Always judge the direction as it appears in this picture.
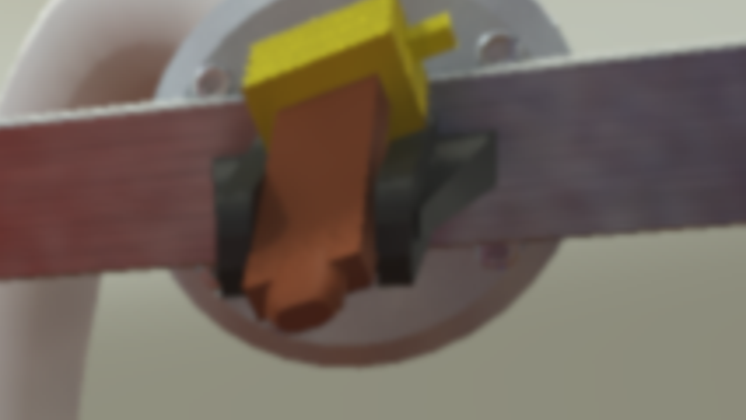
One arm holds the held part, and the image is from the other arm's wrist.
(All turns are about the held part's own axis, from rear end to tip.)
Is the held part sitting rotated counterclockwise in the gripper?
Yes
